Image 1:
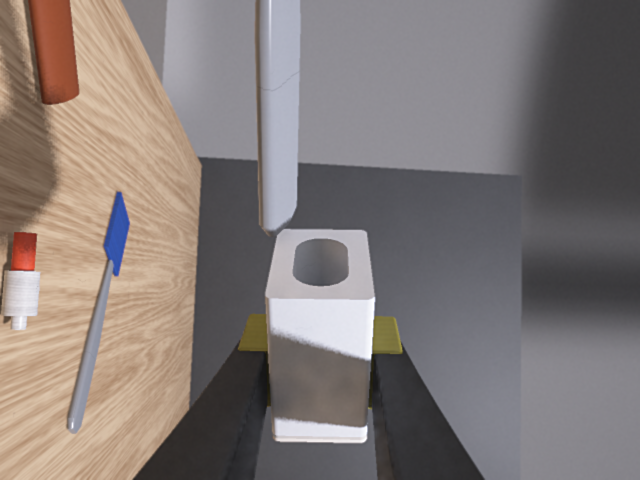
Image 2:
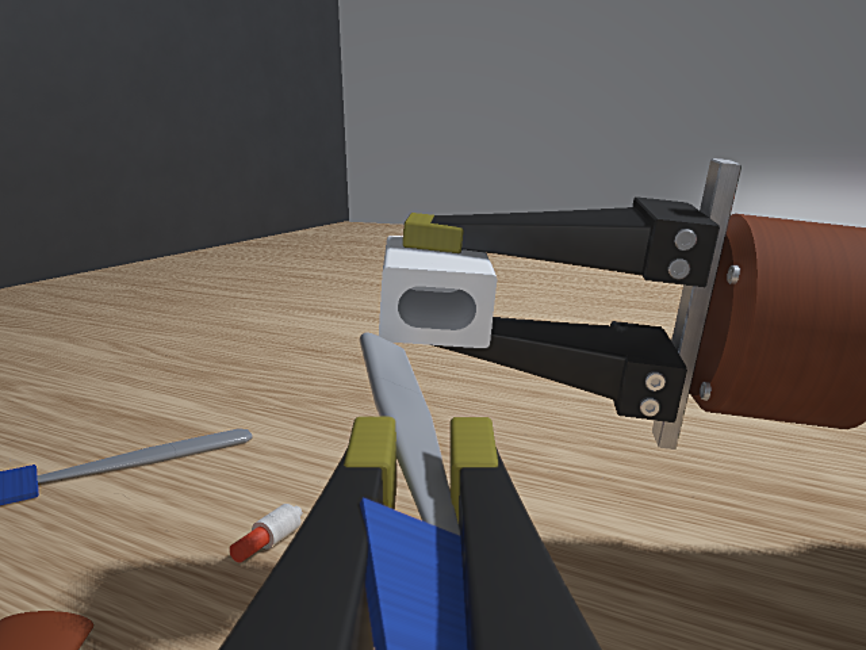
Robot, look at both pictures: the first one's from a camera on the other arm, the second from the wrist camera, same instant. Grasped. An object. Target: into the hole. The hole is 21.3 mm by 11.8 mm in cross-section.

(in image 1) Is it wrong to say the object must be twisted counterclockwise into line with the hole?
No
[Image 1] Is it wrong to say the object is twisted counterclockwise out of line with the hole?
Yes
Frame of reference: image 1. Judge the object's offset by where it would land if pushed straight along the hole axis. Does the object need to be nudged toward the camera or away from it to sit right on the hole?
Toward it
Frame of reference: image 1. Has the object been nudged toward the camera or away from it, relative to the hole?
Away from it
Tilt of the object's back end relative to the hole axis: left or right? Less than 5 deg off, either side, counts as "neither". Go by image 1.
neither
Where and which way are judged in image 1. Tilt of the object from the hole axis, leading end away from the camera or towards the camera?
Away
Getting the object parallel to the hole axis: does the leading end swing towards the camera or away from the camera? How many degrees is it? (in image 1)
Towards, 8 deg
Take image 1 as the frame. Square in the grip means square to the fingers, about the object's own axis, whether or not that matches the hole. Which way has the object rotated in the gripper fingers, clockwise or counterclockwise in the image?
Clockwise
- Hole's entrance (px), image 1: [321, 260]
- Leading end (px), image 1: [278, 228]
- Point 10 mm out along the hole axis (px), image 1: [321, 218]
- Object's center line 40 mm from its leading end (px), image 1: [278, 60]
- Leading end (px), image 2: [380, 342]
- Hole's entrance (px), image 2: [437, 308]
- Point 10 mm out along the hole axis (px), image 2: [438, 320]
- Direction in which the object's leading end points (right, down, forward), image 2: [-0.17, -0.30, 0.94]
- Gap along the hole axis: 0.6 mm
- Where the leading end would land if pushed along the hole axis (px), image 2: [381, 341]
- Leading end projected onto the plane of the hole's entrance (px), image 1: [278, 230]
